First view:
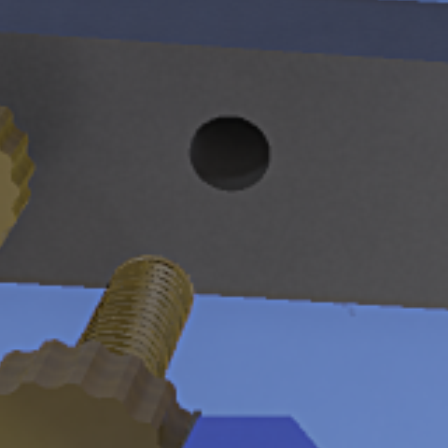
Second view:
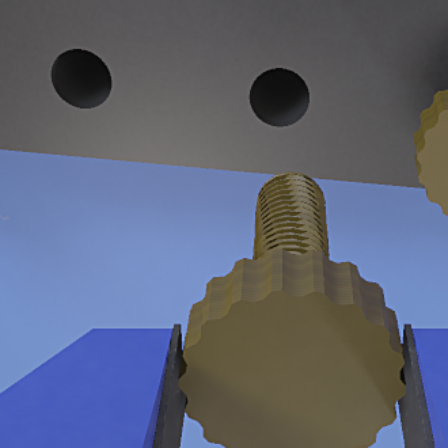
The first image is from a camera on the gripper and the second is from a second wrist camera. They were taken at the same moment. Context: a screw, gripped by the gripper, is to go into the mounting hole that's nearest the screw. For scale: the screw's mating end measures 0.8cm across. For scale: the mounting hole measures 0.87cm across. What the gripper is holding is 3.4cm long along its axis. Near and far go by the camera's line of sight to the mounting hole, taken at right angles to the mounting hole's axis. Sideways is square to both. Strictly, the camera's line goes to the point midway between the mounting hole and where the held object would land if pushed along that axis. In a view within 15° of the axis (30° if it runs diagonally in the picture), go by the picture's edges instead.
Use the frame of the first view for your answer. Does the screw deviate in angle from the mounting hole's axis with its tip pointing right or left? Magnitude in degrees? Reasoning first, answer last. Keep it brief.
Tip at (152, 292)
20 mm back along its center line: (101, 401)
If it were straight, that would be at (109, 399)
The difference has a component of 6.8 px left
At about 12.55 px/mm, that's 6.8 / 12.55 = 0.5 mm
Its rear end leans asin(0.5 / 20) = 1° that way, so its tip points right
Final answer: 1° right
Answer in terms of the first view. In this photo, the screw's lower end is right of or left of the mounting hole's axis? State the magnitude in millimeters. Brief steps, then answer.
Tip at (152, 292), mounting hole at (230, 153)
Gap along the axis ≈ 33.6 mm
Pushed straight in, it lands at (206, 158)
Its miss has a component of 20.1 px left
Scale that way ≈ 9.37 px/mm
Offset = 20.1 / 9.37 = 2.1 mm
Final answer: 2.1 mm left
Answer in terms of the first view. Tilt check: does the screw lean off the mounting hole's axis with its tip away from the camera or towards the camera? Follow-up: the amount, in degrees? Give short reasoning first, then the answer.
If it were straight, the screw would be seen about 27° from end-on
It's seen about 28° from end-on
Its rear end leans 28 - 27 = 1° away from the camera, so its tip points towards the camera
Final answer: 1° towards
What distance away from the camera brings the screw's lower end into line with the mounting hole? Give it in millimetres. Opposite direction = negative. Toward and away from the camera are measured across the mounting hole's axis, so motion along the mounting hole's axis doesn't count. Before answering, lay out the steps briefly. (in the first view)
The first view: tip at (152, 292), mounting hole at (230, 153)
The second view: tip at (290, 202), mounting hole at (279, 98)
Let g be the gap along the axis, d the offset away from the first view's camera, and s the offset to the right in the first view
s ≈ -2.1 mm
In the first view it looks 14.1 mm out along the axis: 0.38 g + 0.93 d + 0.01 s = 14.1
In the second view it looks 11.2 mm out along the axis: 0.36 g - 0.9 d - 0.27 s = 11.2
Solving: g = 33.4 mm, d = 1.5 mm
Final answer: -1.5
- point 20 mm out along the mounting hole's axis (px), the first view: (202, 227)
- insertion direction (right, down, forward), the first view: [-0.03, -0.28, 0.96]
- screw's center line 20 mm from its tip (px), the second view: (291, 295)
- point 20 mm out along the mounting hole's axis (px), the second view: (273, 156)
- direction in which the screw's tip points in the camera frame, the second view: [0.00, -0.60, 0.80]
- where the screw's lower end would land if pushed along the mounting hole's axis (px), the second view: (297, 94)
